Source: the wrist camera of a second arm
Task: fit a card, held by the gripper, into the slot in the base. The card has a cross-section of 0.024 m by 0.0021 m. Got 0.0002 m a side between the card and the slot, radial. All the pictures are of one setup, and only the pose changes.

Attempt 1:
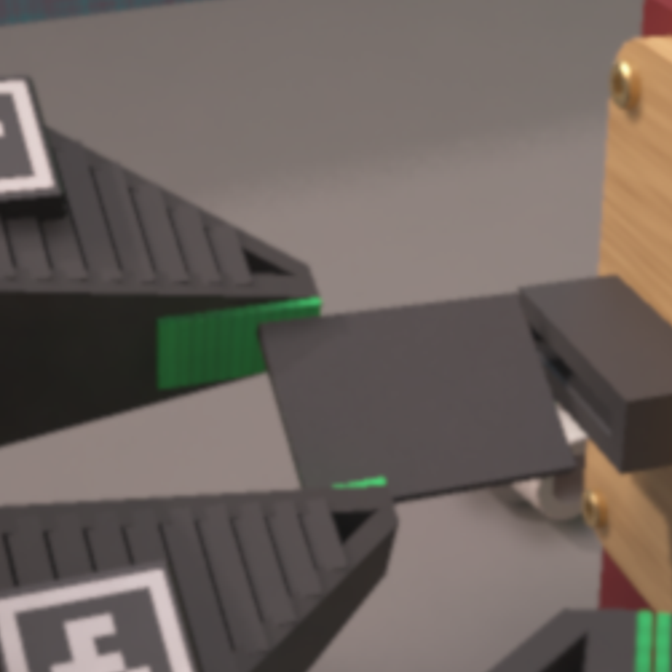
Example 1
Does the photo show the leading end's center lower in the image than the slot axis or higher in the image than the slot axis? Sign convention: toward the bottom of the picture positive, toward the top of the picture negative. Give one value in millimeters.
0

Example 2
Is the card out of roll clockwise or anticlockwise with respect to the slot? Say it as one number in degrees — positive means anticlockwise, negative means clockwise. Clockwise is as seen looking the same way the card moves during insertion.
-33

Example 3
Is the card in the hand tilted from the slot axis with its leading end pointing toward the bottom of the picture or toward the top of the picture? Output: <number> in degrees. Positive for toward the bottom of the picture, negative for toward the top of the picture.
1

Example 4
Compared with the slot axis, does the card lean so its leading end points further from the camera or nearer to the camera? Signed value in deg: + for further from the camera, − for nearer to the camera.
0

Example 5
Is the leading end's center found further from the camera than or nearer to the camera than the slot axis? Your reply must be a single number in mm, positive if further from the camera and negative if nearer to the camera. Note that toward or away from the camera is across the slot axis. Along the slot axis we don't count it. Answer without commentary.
0
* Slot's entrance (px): (567, 376)

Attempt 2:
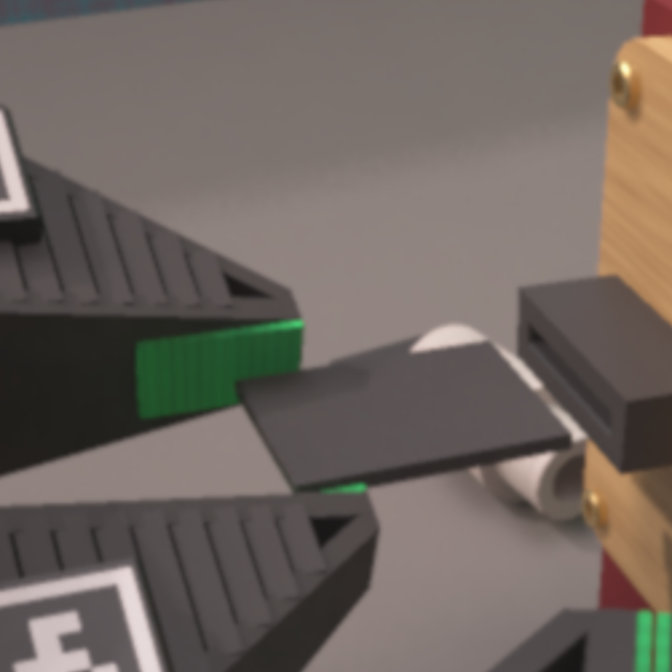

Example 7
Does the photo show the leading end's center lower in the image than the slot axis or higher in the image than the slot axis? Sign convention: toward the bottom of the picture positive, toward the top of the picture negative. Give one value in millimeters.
1

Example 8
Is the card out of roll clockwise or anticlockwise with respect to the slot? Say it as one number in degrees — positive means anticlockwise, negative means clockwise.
-1

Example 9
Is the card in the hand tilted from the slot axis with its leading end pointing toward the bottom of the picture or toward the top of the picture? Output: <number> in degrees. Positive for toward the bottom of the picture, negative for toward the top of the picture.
-1

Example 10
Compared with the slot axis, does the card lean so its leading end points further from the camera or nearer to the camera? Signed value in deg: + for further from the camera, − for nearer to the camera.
1

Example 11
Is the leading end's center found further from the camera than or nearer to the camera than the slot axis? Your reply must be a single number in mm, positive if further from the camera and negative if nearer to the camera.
-2
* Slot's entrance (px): (567, 376)
